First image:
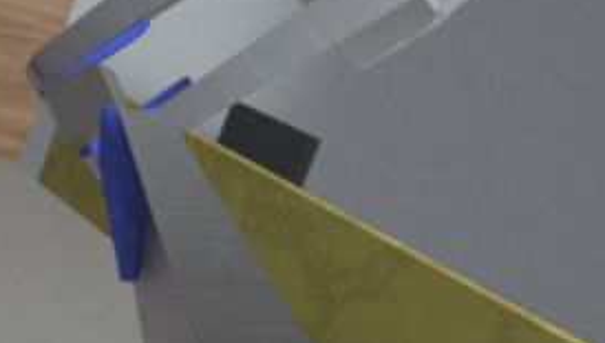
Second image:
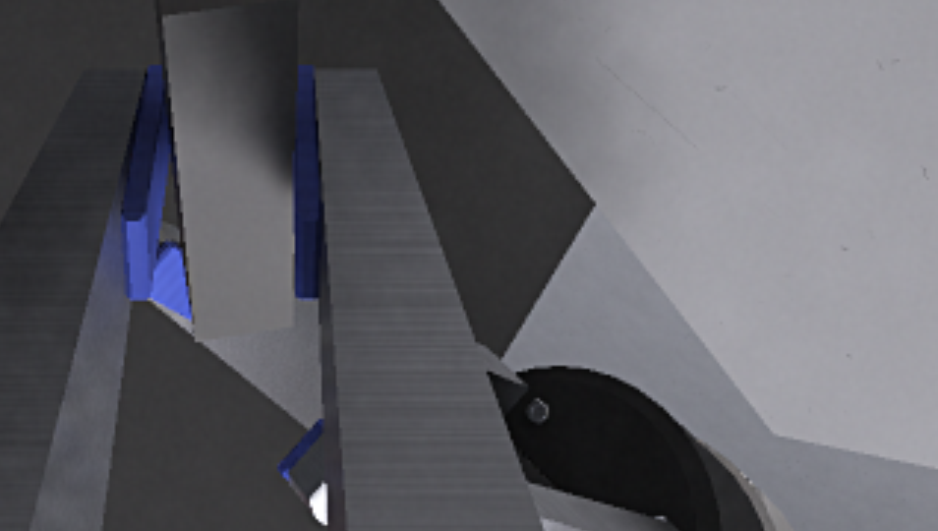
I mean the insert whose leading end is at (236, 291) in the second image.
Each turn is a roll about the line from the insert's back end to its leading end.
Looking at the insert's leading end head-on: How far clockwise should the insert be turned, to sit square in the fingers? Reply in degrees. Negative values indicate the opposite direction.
-10
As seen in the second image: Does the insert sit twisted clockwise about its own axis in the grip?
No
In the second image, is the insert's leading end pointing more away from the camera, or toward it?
Away
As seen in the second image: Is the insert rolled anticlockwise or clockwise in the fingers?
Anticlockwise
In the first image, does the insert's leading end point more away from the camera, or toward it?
Toward
